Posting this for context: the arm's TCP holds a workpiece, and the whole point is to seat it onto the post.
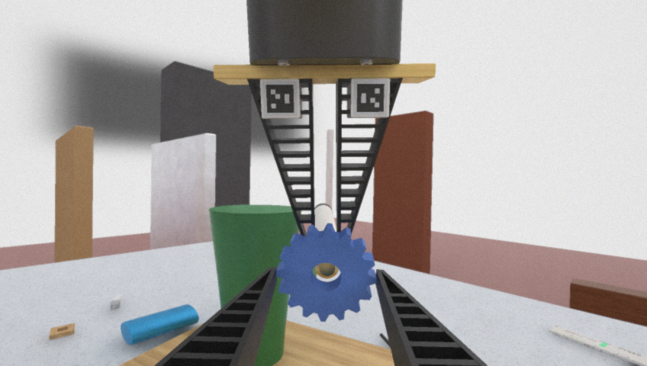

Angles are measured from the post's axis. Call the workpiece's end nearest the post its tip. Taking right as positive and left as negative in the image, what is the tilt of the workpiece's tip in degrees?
4.0°

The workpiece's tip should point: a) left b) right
a

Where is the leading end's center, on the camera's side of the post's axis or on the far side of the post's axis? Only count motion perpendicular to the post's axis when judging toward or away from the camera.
Camera's side

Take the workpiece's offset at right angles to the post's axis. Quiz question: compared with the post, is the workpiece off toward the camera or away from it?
Toward it

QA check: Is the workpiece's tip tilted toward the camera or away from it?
The tip is tilted 5.0° toward the camera.

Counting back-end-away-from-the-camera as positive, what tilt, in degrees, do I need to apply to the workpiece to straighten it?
-5.0 degrees
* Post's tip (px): (327, 268)
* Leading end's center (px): (326, 268)
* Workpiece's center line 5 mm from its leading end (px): (326, 273)
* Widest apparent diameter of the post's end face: 16 px
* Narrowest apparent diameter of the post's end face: 15 px
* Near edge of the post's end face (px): (326, 260)
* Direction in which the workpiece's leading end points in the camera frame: [0.04, -0.21, 0.98]
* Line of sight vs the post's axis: 22.2 deg
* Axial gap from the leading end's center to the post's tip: 4.1 mm
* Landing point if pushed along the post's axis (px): (326, 264)
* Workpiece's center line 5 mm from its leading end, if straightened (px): (326, 272)
